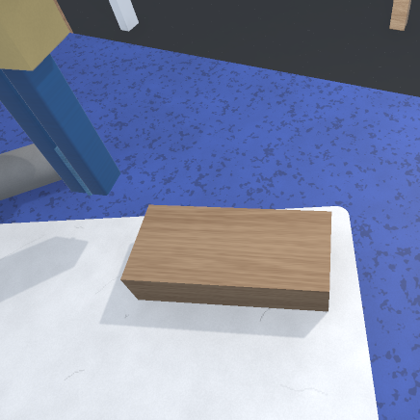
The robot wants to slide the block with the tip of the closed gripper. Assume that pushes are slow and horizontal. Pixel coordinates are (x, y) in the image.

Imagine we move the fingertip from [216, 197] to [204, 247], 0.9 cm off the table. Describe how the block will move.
It slides, and turns counterclockwise by about 20° (seen from above).
